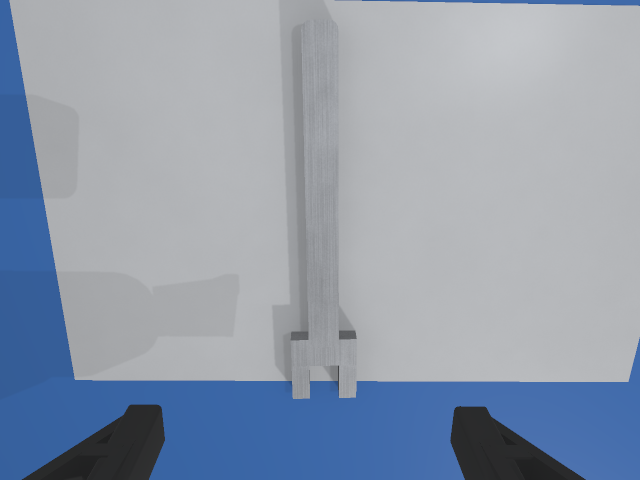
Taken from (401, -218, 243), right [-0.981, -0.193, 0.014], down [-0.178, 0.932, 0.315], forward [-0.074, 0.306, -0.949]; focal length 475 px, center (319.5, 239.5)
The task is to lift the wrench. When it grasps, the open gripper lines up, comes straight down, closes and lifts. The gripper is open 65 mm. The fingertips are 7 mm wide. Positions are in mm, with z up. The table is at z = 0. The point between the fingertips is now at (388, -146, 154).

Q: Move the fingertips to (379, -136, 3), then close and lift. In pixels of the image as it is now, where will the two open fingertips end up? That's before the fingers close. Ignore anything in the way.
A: (263, 248) and (385, 249)

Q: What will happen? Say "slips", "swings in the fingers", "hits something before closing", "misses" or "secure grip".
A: secure grip

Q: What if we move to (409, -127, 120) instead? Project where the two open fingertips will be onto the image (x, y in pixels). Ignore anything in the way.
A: (124, 385) and (338, 387)

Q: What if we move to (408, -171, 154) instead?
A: (77, 308) and (392, 311)

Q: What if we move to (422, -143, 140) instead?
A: (44, 372) and (304, 374)

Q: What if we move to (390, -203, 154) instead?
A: (183, 176) and (527, 181)

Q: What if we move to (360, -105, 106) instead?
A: (273, 436) and (457, 437)

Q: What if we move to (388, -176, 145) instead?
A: (188, 285) and (477, 288)

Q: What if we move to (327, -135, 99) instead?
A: (382, 367) and (565, 369)
